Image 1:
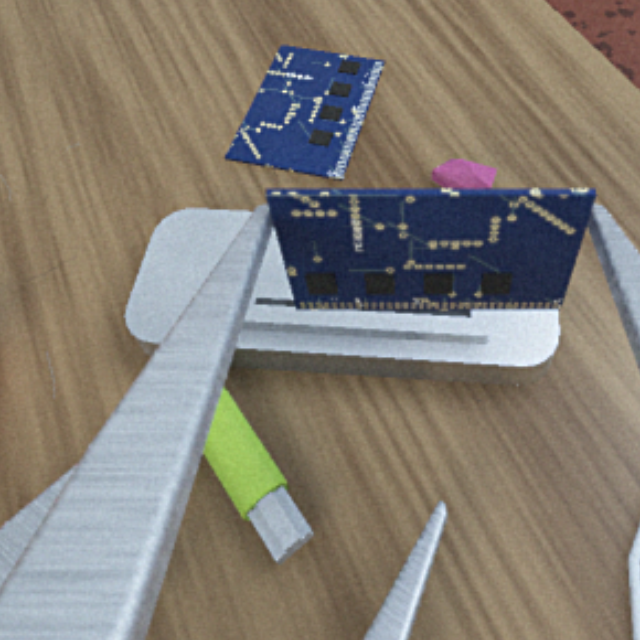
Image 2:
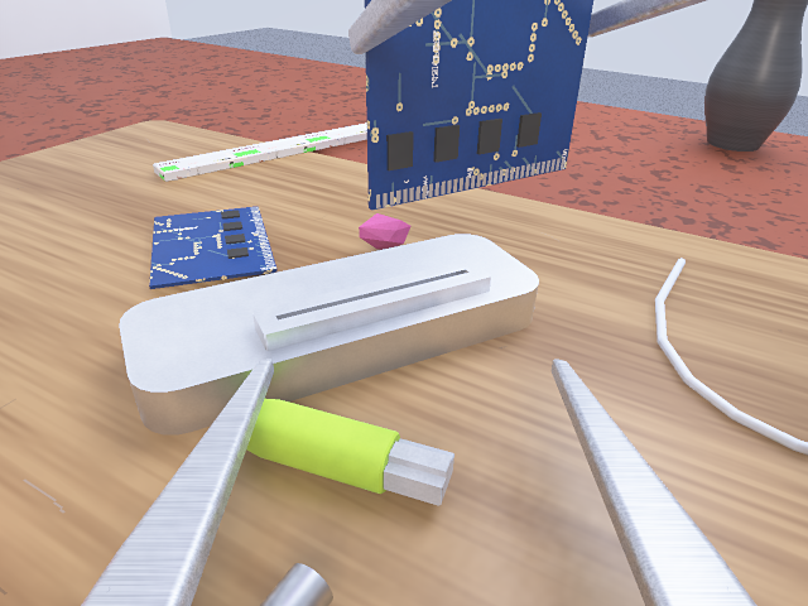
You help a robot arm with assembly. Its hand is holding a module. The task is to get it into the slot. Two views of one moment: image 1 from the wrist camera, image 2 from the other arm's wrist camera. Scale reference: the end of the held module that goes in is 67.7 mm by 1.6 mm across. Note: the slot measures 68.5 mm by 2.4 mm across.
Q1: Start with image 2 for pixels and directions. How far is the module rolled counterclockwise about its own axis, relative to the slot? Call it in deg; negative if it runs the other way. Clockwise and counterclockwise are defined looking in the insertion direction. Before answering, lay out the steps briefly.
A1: Across its bottom, its midline runs from (374, 208) to (560, 169)
Matched to the slot, that would run from (370, 206) to (565, 171)
So it's rolled about 4° counterclockwise
So: 4
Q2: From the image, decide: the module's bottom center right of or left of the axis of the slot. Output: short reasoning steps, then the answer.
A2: Bottom at (475, 187), slot at (379, 292)
Gap along the axis ≈ 39.2 mm
Pushed straight in, it lands at (464, 304)
Its miss has a component of 86.3 px right
Scale that way ≈ 3.1 px/mm
Offset = 86.3 / 3.1 = 27.8 mm
So: Right
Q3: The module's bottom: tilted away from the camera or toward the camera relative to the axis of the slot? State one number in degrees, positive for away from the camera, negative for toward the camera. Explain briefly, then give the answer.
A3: Bottom at (475, 187)
30 mm back along its center line: (485, 74)
If it were straight, that would be at (486, 74)
The difference has a component of 0.6 px away from the camera
At about 0.85 px/mm, that's 0.6 / 0.85 = 0.7 mm
Its tail end leans asin(0.7 / 30) = 1° that way, so its bottom points toward the camera
So: -1
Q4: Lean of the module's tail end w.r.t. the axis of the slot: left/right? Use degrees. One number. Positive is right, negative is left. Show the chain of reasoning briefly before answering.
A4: Bottom at (475, 187)
30 mm back along its center line: (485, 74)
If it were straight, that would be at (486, 74)
The difference has a component of 1.0 px left
At about 3.95 px/mm, that's 1.0 / 3.95 = 0.3 mm
Its tail end leans asin(0.3 / 30) = 1° that way, so its bottom points right
So: -1
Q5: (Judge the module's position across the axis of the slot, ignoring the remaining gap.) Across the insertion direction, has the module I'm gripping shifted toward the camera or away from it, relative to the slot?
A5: It has shifted toward the camera.
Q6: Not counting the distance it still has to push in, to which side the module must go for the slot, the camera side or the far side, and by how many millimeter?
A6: To the far side, 4.6 mm.
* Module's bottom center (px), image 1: (428, 307)
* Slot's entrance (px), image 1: (362, 307)
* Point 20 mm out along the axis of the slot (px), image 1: (358, 276)
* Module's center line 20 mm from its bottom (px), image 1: (429, 266)
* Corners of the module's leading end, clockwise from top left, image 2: (372, 207), (558, 168), (562, 170), (375, 209)
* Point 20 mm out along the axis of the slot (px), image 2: (378, 237)
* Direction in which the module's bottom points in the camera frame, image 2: [-0.01, 0.85, 0.52]
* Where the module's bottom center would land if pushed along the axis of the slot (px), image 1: (427, 367)
